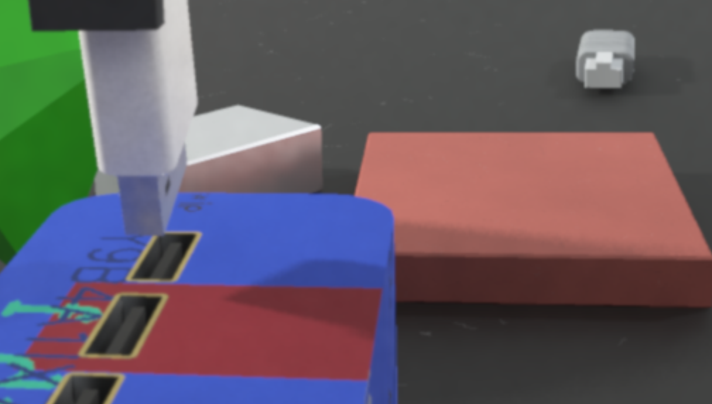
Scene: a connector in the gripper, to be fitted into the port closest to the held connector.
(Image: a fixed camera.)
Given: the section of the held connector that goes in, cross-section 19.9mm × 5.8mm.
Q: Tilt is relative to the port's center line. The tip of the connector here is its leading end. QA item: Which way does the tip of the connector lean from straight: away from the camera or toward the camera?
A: The tip leans 15° away from the camera.
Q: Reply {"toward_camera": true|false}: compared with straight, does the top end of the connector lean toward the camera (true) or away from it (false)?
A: {"toward_camera": true}
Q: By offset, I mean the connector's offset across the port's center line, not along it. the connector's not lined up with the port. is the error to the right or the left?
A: to the left
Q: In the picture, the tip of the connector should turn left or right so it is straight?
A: left
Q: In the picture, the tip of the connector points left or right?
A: right
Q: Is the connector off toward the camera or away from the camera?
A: toward the camera
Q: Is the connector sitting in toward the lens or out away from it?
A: in
